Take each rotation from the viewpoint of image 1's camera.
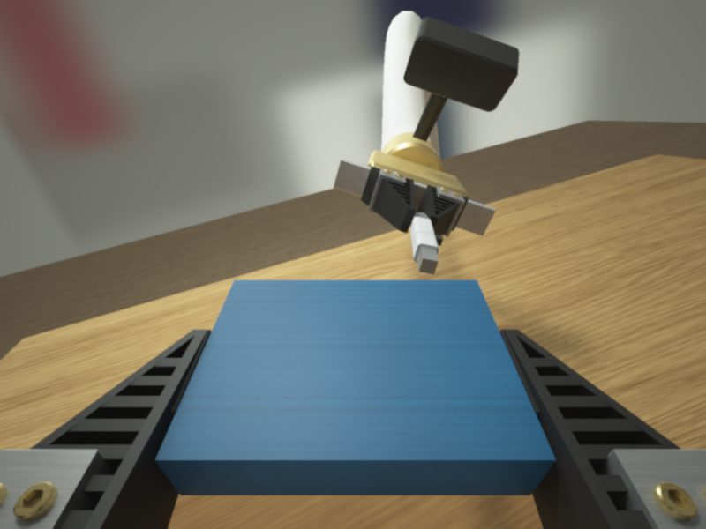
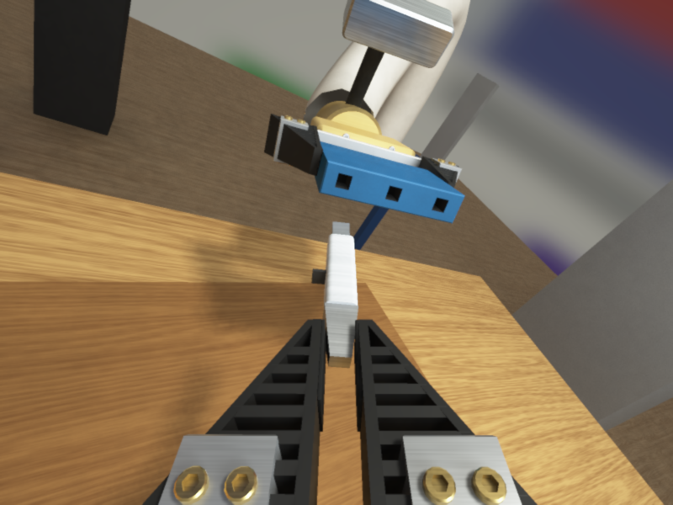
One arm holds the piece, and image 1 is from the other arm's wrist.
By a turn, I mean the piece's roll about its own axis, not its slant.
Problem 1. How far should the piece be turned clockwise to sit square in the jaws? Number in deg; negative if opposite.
+7
